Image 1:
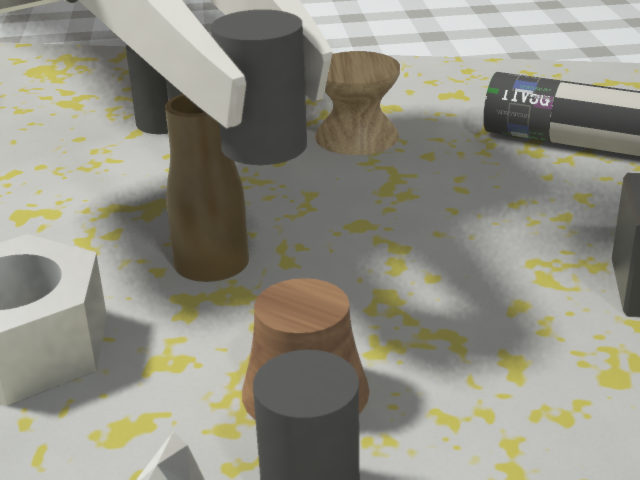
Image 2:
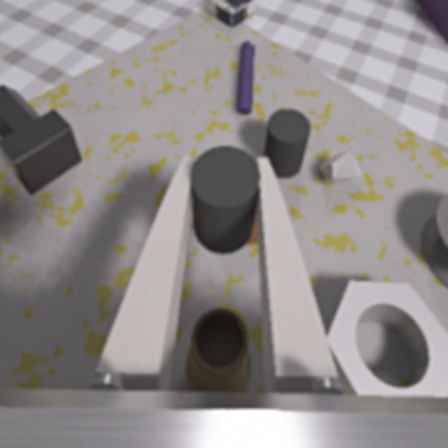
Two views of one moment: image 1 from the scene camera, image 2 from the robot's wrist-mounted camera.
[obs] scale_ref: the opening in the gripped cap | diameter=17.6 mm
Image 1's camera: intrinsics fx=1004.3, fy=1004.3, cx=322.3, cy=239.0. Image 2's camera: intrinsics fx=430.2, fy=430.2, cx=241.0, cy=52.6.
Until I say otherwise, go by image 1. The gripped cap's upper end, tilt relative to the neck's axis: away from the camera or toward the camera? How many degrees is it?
0°
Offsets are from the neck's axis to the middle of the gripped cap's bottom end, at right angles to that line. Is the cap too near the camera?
Yes
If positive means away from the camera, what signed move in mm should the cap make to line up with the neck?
+28.9 mm
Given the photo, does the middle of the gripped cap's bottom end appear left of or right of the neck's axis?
right
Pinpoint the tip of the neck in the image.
(196, 103)
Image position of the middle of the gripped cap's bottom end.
(264, 146)
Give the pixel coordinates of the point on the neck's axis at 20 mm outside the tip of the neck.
(188, 28)
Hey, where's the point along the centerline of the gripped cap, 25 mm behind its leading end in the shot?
(258, 45)
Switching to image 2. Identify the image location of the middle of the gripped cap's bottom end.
(223, 224)
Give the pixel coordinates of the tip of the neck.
(219, 339)
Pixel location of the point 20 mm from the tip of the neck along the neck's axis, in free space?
(220, 314)
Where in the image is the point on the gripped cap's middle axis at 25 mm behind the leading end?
(225, 183)
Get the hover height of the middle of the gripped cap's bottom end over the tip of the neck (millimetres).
0.2 mm
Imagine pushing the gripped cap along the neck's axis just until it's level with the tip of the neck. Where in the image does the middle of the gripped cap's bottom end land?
(223, 224)
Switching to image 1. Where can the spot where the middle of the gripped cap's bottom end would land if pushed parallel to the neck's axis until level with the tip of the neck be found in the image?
(264, 146)
